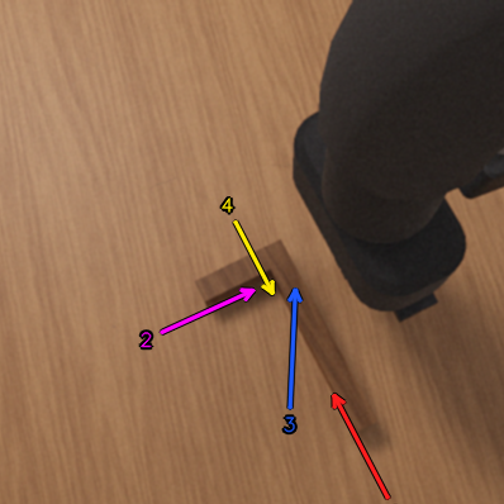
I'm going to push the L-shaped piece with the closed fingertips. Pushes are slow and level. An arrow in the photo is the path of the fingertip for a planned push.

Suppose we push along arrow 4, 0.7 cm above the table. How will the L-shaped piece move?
It slides along with almost no turn.
